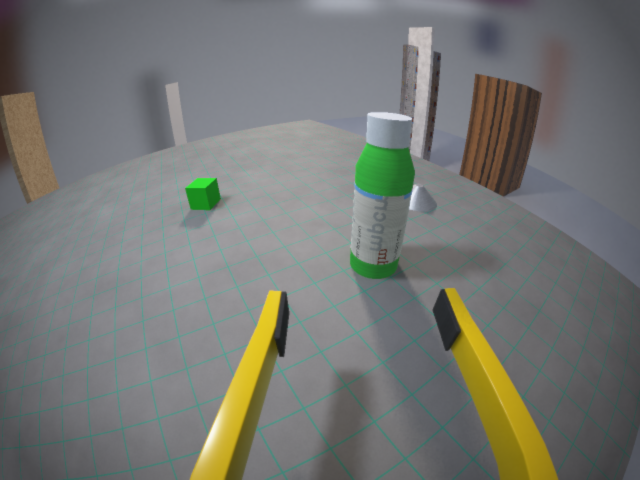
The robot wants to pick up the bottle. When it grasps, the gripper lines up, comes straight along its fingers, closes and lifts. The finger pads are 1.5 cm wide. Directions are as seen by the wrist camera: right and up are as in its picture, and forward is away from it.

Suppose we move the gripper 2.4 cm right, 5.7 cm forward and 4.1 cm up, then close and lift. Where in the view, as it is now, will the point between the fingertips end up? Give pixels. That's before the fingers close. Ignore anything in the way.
[386, 220]

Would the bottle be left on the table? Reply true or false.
true
